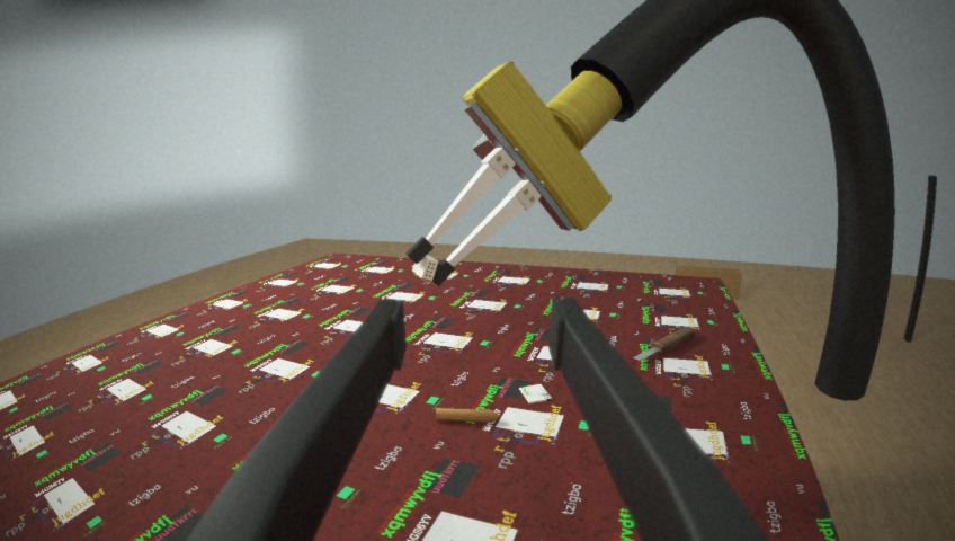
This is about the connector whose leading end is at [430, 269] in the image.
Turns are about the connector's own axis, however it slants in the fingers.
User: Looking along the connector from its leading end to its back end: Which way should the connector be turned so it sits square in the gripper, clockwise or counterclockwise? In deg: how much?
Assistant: 28 degrees clockwise
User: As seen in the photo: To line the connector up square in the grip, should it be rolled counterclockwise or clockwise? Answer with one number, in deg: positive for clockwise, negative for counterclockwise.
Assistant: 28
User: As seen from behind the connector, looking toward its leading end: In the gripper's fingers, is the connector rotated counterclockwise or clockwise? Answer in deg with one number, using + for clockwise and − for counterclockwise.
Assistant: 28
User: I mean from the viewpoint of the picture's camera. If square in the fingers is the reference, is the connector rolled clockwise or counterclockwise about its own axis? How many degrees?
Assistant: 28 degrees counterclockwise
